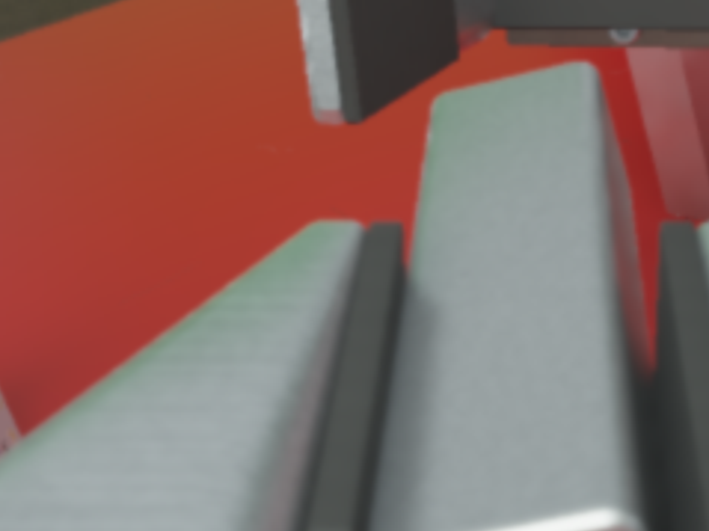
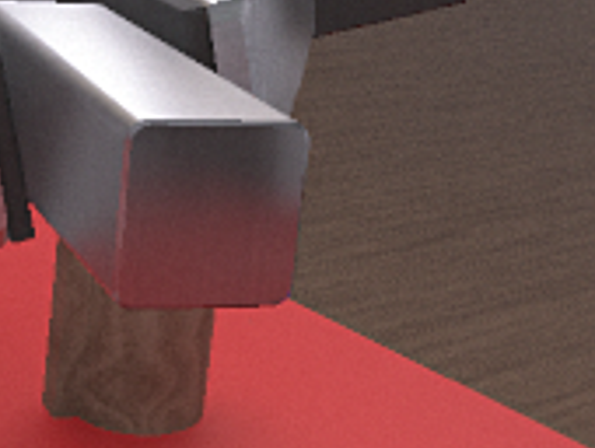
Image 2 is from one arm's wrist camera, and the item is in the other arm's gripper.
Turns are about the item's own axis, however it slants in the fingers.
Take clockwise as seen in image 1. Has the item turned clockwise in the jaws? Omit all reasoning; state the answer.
No

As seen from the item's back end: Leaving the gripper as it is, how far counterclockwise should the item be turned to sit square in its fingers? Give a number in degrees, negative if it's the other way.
-15

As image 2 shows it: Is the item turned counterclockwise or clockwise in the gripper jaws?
Clockwise

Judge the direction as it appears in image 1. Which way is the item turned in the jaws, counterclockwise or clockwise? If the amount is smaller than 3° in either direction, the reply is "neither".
Counterclockwise
